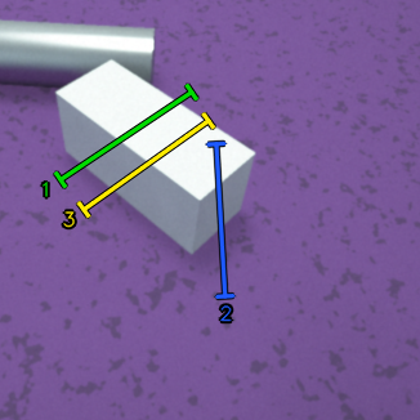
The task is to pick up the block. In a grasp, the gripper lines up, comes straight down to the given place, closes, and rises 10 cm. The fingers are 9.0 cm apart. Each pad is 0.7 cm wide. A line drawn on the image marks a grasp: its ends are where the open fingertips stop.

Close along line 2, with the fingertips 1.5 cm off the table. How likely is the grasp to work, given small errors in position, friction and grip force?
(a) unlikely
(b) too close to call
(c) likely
a
